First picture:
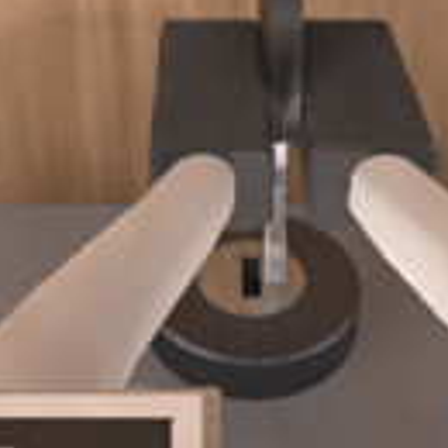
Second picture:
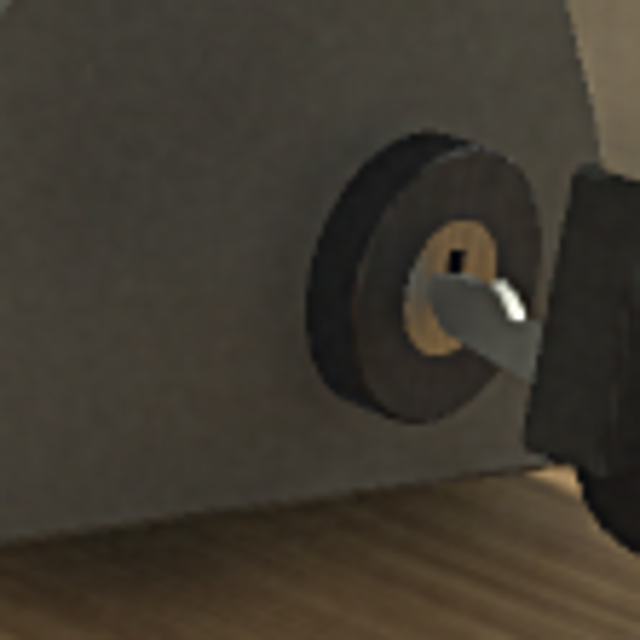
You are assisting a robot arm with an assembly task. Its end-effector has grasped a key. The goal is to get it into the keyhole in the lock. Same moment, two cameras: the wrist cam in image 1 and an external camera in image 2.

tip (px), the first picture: (274, 278)
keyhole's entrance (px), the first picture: (251, 277)
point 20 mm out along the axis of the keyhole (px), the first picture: (255, 135)
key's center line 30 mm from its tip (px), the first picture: (276, 33)
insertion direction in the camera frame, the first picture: [0.00, 0.87, 0.50]
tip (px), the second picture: (435, 284)
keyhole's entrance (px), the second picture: (450, 287)
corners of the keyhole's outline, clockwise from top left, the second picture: (449, 251), (465, 249), (452, 323), (436, 325)
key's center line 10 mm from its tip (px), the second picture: (517, 331)
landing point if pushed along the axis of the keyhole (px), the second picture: (432, 283)
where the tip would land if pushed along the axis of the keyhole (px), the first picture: (274, 280)
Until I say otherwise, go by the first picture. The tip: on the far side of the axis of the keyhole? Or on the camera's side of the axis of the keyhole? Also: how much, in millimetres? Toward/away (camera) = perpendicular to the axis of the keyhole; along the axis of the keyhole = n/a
0 mm
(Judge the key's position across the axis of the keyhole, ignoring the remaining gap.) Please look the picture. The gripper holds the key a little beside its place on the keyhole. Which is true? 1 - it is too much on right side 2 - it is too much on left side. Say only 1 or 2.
1
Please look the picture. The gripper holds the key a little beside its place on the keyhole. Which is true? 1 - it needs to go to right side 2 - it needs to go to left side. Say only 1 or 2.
2
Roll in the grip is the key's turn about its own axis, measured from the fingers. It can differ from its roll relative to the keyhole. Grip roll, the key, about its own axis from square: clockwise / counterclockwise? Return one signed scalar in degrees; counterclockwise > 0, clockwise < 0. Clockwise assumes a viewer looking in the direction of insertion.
0
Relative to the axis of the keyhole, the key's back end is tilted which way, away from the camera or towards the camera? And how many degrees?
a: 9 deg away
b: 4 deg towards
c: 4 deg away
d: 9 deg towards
a
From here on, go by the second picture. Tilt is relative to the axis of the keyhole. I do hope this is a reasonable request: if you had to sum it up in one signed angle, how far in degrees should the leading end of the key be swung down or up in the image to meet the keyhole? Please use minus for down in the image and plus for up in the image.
-9°
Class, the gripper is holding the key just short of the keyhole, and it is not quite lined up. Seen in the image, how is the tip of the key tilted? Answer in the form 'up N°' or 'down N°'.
up 9°
